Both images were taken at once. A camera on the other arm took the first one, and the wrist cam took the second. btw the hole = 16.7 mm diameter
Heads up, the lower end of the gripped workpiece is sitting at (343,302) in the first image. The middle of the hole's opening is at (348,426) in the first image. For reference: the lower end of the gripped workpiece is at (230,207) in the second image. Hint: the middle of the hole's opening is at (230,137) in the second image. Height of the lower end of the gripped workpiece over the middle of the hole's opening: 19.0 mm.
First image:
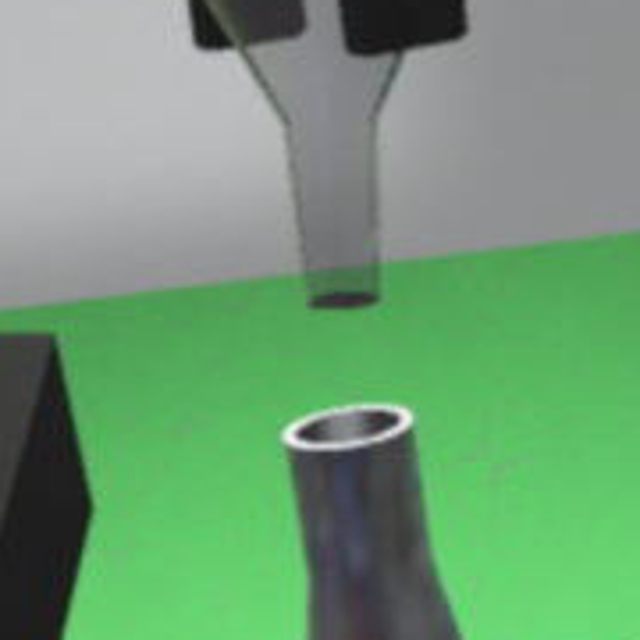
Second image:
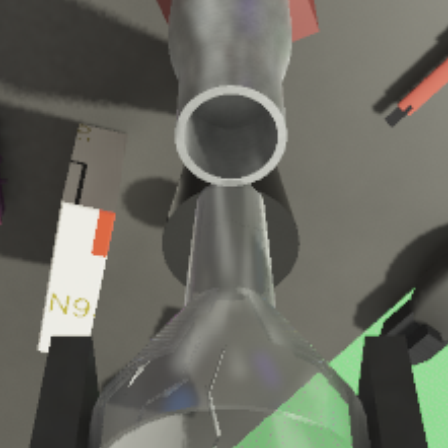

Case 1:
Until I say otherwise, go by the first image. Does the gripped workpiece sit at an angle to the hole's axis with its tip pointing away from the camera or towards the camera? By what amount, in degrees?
2.3° towards
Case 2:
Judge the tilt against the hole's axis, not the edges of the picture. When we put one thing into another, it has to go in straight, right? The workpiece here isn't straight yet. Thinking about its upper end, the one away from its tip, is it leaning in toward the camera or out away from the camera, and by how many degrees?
Out away from the camera, 2.3 degrees.
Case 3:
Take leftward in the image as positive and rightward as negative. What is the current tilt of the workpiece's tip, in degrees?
4.5°
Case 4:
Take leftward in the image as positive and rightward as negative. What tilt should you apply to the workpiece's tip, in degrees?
-4.5°
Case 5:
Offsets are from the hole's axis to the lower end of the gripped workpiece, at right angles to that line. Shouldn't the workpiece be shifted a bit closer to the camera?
Yes
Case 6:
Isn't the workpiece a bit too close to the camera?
No
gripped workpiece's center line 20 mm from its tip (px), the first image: (333,169)
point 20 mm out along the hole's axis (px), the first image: (328,299)
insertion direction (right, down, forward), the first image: [0.12, 0.95, 0.29]
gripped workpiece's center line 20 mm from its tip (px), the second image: (229,289)
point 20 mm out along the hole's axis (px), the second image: (231,198)
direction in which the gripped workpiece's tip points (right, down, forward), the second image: [0.01, -0.73, 0.69]
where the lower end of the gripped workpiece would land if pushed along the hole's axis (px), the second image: (230,149)
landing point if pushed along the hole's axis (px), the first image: (361,422)
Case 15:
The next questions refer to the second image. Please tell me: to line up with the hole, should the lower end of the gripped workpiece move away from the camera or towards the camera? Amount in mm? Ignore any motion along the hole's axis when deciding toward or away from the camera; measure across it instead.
2 mm towards
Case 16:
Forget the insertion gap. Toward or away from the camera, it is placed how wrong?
Too far away from the camera
